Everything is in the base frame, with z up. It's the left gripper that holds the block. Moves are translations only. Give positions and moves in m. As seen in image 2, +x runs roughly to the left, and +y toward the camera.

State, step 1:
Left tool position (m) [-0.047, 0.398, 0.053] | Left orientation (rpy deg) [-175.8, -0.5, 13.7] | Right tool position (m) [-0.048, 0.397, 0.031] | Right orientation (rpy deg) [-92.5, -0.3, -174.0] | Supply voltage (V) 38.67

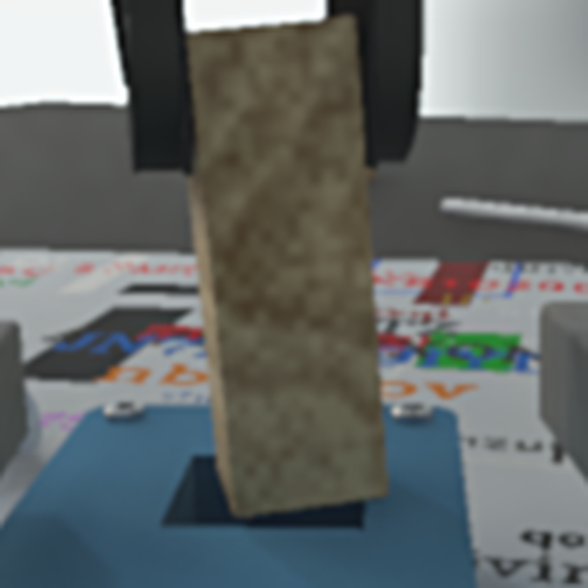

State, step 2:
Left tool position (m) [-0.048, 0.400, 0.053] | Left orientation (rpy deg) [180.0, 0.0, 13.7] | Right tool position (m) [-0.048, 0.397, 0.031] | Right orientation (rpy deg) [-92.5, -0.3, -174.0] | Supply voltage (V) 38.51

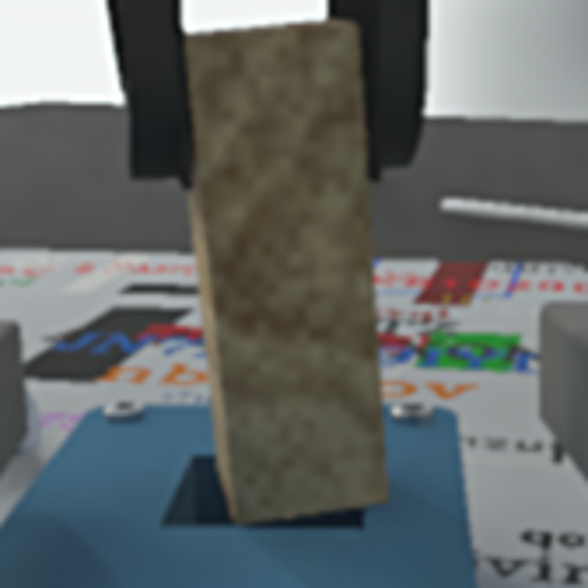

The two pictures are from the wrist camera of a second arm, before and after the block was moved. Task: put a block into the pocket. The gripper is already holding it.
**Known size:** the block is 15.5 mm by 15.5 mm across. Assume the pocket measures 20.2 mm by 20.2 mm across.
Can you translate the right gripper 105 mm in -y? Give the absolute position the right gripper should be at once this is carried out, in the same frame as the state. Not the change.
[-0.048, 0.292, 0.031]
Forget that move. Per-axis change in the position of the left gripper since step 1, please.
[-0.001, 0.002, 0.000]
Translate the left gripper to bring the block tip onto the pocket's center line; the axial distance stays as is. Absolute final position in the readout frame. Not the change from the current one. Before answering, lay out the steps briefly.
Now at [-0.048, 0.400, 0.053]
Move by [0.003, -0.001, 0.000]
x: -0.048 + 0.003 = -0.045
y: 0.400 - 0.001 = 0.399
z: 0.053 + 0.000 = 0.053
So: [-0.045, 0.399, 0.053]
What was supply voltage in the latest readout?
38.51 V
